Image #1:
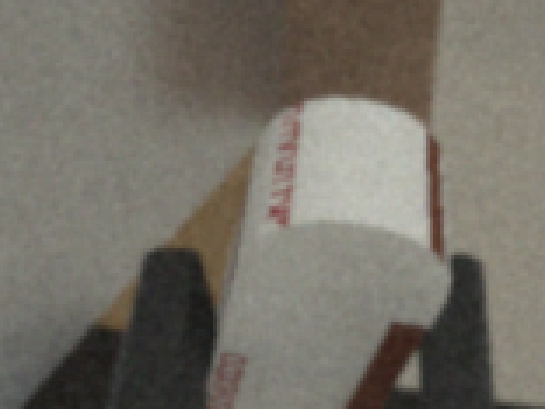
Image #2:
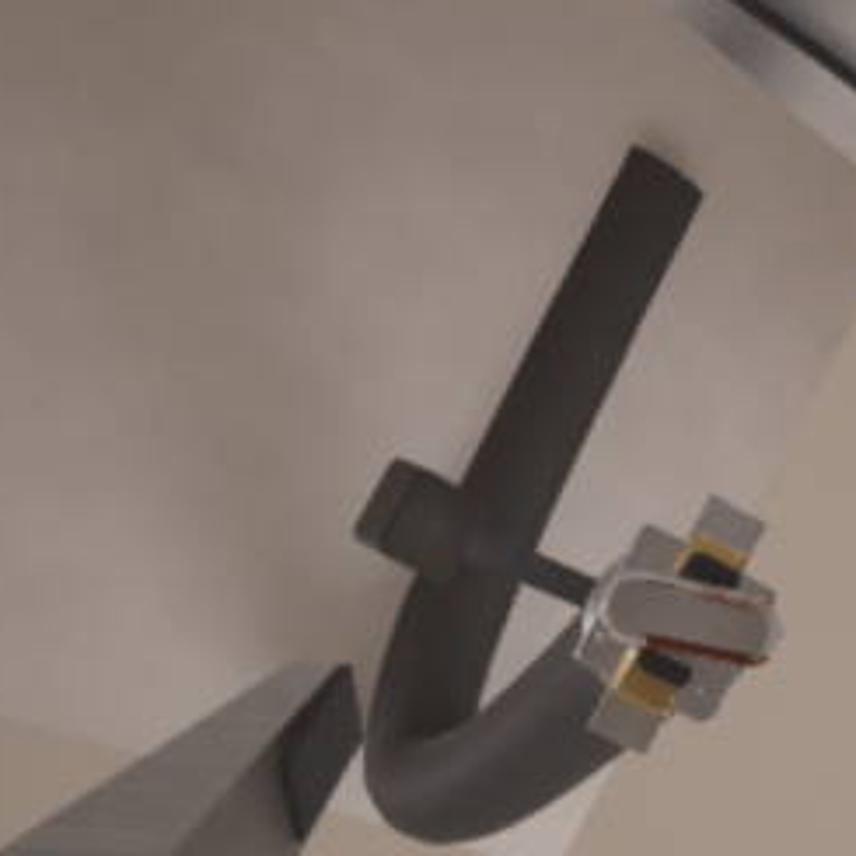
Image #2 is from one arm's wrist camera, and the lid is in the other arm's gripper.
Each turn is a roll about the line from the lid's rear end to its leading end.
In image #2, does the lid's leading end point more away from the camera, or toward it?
toward
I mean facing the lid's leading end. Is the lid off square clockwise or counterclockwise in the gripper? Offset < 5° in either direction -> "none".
counterclockwise
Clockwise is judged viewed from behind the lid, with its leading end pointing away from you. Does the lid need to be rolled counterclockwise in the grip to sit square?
yes
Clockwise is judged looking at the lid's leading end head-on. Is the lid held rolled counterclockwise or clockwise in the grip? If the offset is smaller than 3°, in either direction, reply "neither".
counterclockwise
